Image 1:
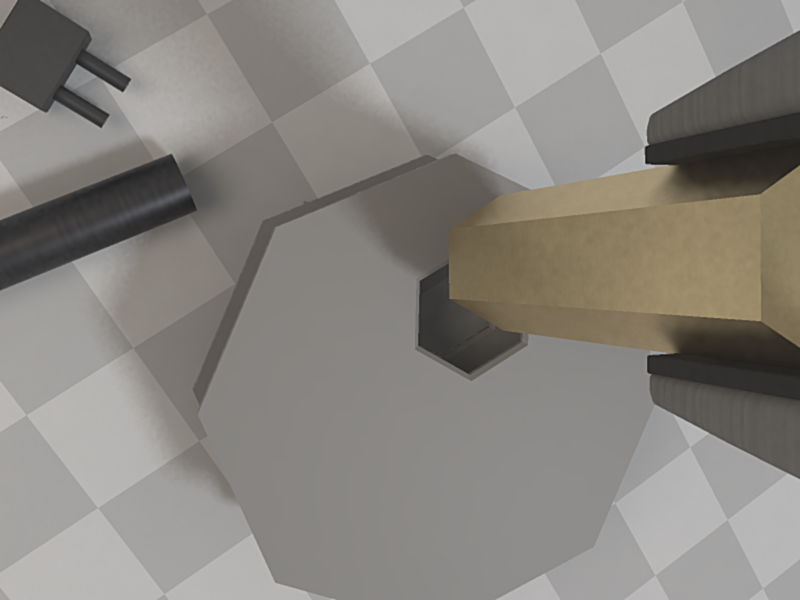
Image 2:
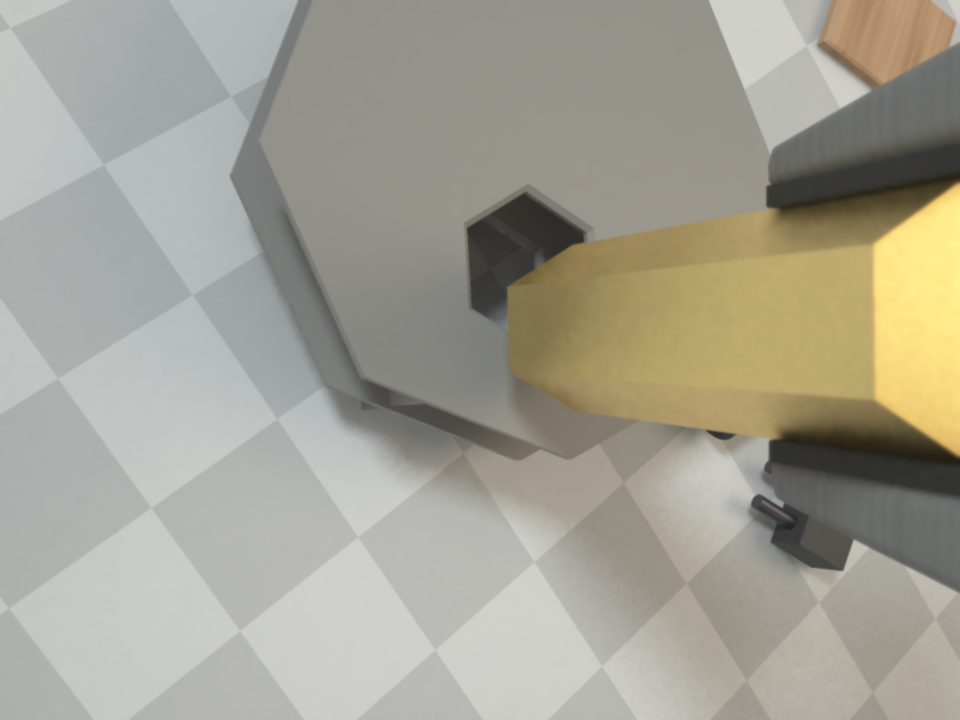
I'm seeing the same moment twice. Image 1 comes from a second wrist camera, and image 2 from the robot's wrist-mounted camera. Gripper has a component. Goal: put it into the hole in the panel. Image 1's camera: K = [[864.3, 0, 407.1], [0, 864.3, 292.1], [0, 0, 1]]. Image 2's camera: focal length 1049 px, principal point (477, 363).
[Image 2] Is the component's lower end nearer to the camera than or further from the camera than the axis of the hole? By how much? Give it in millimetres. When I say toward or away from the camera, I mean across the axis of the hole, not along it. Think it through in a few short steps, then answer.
Image 2: tip at (574, 328), hole at (533, 268)
Image 1: tip at (502, 262), hole at (473, 312)
Let g be the gap along the axis, d the offset away from image 2's camera, and s the offset downward in image 2
s ≈ 10.3 mm
In image 2 it looks 2.6 mm out along the axis: 0.51 g + 0.86 d - 0.05 s = 2.6
In image 1 it looks 1.0 mm out along the axis: 0.39 g - 0.72 d - 0.58 s = 1.0
Solving: g = 11.7 mm, d = -3.3 mm
Answer: nearer, 3.3 mm
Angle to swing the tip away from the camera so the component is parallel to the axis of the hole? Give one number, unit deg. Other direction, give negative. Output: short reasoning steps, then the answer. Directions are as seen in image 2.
Tip at (574, 328)
50 mm back along its center line: (799, 323)
If it were straight, that would be at (829, 266)
The difference has a component of 40.8 px nearer to the camera
At about 7.48 px/mm, that's 40.8 / 7.48 = 5.5 mm
Its back end leans asin(5.5 / 50) = 6° that way, so its tip points further from the camera
Answer: -6
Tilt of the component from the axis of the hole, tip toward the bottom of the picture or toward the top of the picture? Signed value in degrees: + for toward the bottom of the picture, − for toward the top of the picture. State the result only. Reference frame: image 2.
-5
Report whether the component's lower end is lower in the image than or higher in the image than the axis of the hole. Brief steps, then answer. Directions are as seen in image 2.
Tip at (574, 328), hole at (533, 268)
Gap along the axis ≈ 11.6 mm
Pushed straight in, it lands at (535, 337)
Its miss has a component of 66.5 px toward the bottom of the picture
Scale that way ≈ 6.47 px/mm
Offset = 66.5 / 6.47 = 10.3 mm
Answer: lower
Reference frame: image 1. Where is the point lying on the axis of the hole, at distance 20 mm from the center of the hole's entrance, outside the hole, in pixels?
(516, 331)
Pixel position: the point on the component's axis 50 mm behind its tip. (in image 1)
(692, 259)
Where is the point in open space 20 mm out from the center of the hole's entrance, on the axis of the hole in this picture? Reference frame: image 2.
(603, 242)
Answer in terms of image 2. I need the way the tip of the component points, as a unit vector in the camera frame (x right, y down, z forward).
[-0.36, -0.02, 0.93]
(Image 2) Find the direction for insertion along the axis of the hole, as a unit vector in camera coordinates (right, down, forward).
[-0.44, 0.09, 0.90]
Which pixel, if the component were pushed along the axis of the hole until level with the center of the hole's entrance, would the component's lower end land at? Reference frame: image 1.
(478, 256)
